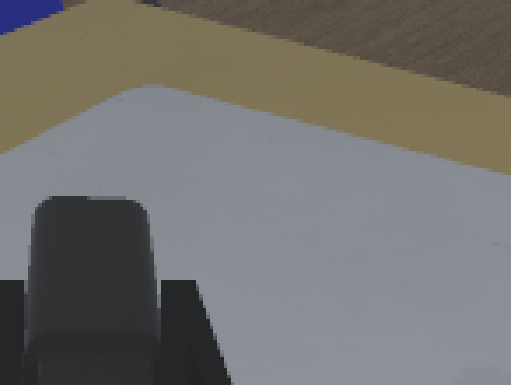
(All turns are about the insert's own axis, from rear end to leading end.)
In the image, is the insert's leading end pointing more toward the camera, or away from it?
Away
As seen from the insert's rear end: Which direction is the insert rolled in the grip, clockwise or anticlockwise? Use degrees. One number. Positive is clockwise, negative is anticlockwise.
5
